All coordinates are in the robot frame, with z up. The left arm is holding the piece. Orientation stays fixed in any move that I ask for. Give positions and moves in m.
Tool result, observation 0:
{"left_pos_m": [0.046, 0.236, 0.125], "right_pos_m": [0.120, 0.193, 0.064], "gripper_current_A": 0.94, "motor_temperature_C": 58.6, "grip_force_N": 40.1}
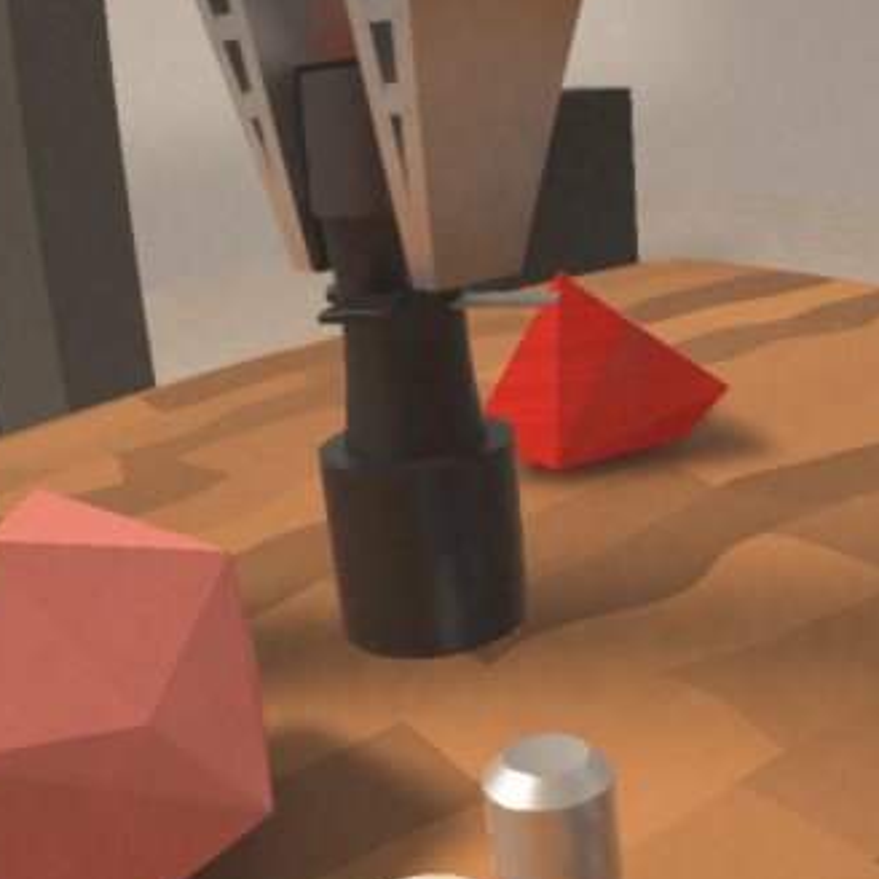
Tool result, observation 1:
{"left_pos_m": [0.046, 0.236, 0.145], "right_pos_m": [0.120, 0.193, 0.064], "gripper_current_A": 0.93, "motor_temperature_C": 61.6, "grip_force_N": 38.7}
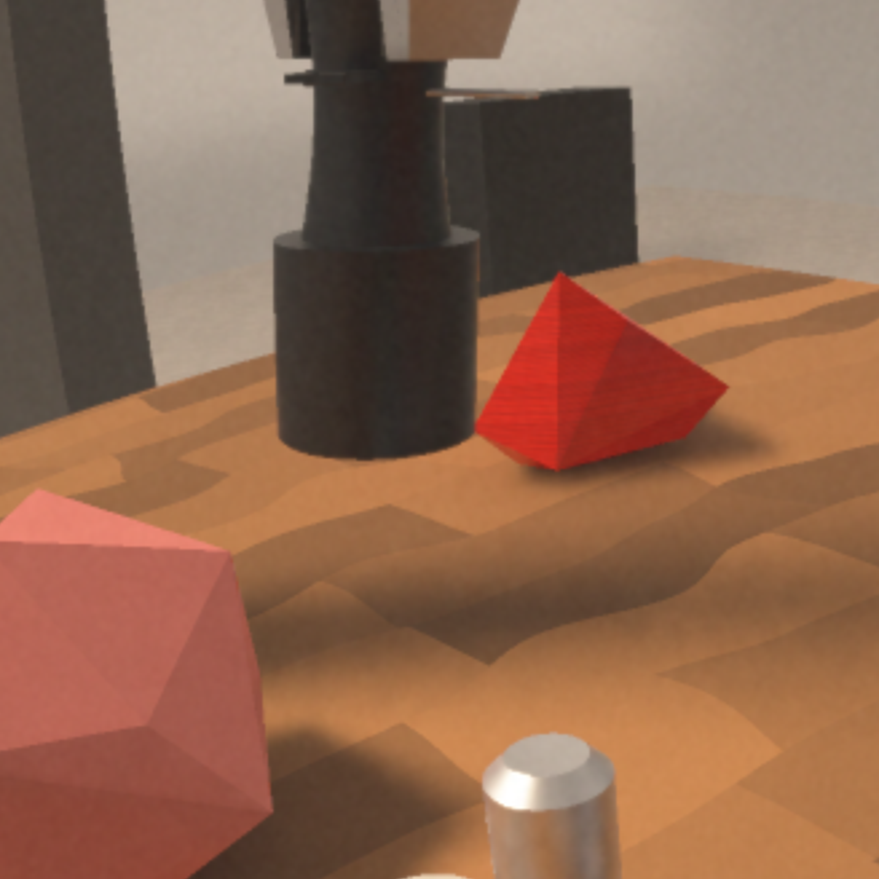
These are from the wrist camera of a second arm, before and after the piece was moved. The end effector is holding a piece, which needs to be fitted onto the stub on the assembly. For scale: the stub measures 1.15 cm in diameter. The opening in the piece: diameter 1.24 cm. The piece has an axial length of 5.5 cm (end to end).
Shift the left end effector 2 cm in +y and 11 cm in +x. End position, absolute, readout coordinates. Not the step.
[0.156, 0.256, 0.145]
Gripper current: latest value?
0.93 A
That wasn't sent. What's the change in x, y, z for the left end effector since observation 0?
[0.000, 0.000, 0.020]
